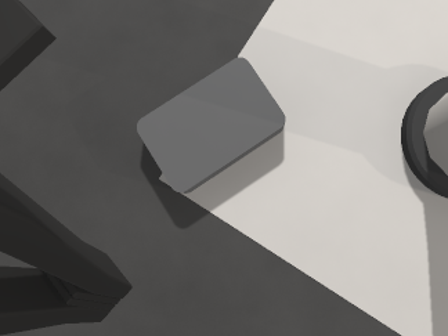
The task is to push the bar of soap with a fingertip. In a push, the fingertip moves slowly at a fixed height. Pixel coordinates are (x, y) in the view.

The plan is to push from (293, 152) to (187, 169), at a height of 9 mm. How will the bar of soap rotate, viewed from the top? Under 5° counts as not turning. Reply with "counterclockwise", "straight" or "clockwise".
clockwise
